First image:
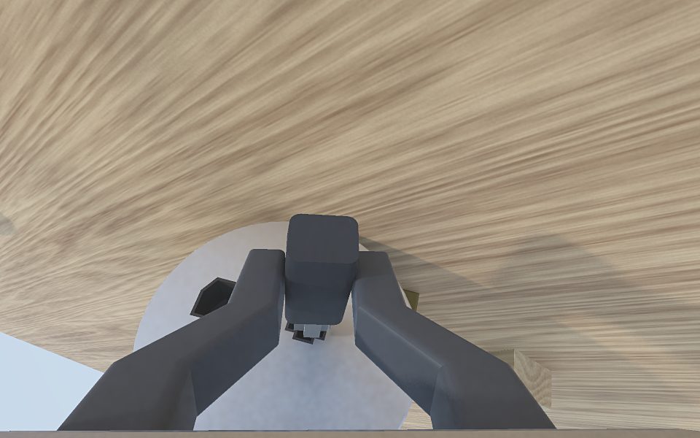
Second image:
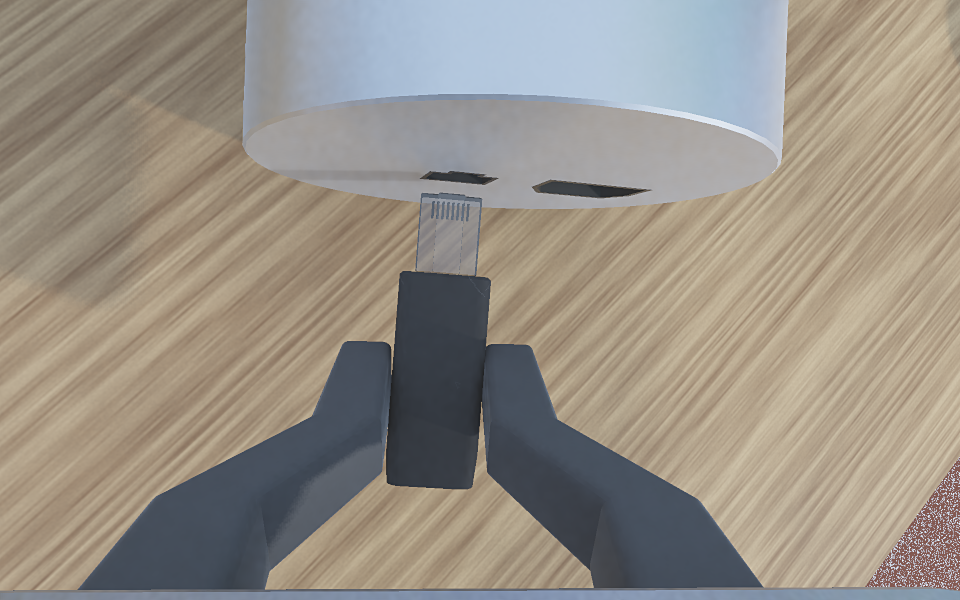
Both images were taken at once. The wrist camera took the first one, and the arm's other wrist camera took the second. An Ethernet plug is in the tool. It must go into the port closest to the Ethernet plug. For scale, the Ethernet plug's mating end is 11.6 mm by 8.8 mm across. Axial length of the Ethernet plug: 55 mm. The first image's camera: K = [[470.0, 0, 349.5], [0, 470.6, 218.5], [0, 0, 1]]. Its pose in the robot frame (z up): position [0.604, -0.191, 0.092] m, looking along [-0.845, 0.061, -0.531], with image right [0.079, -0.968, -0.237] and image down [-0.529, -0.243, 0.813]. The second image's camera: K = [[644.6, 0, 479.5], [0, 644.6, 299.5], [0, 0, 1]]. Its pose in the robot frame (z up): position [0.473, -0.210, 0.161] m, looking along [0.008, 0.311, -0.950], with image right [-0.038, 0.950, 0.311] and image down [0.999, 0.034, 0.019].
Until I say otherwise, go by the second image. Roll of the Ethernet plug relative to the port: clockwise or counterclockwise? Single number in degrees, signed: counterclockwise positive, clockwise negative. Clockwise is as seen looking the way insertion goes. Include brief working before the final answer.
Across its leading end, its midline runs from [421, 194] to [481, 200]
Matched to the port, that would run from [422, 193] to [479, 201]
So it's rolled about 14° counterclockwise
Final answer: 14
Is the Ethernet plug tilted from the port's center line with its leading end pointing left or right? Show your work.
Leading end at [451, 197]
50 mm back along its center line: [431, 453]
If it were straight, that would be at [441, 454]
The difference has a component of 10.2 px left
At about 5.14 px/mm, that's 10.2 / 5.14 = 2.0 mm
Its back end leans asin(2.0 / 50) = 2° that way, so its leading end points right
Final answer: Right
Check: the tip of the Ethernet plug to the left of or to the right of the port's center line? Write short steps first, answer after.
Leading end at [451, 197], port at [458, 178]
Gap along the axis ≈ 3.9 mm
Pushed straight in, it lands at [452, 177]
Its miss has a component of 6.5 px left
Scale that way ≈ 5.15 px/mm
Offset = 6.5 / 5.15 = 1.3 mm
Final answer: Left
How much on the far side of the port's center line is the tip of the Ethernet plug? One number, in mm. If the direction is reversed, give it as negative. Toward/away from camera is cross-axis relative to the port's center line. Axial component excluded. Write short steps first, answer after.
The second image: leading end at [451, 197], port at [458, 178]
The first image: leading end at [311, 321], port at [307, 323]
Let g be the gap along the axis, d the offset away from the second image's camera, and s the offset to the right in the second image
s ≈ -1.3 mm
In the second image it looks 3.7 mm out along the axis: 0.98 g + 0.18 d = 3.7
In the first image it looks 0.6 mm out along the axis: 0.33 g + 0.94 d = 0.6
Solving: g = 3.9 mm, d = -0.7 mm
Final answer: -0.7
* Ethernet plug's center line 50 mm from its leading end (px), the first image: [322, 247]
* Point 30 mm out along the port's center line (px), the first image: [308, 287]
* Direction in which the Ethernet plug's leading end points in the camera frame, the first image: [-0.12, 0.53, 0.84]
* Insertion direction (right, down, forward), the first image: [-0.08, 0.53, 0.84]
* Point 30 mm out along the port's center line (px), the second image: [453, 331]
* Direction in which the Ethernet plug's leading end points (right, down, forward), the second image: [0.08, -1.00, -0.01]
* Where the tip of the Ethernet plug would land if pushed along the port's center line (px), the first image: [311, 325]
